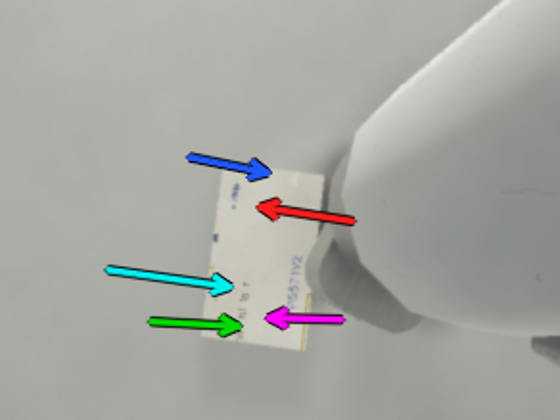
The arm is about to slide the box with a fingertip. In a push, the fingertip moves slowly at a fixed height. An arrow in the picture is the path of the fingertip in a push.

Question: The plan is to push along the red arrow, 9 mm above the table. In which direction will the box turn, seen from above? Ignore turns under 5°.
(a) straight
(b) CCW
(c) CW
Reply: b
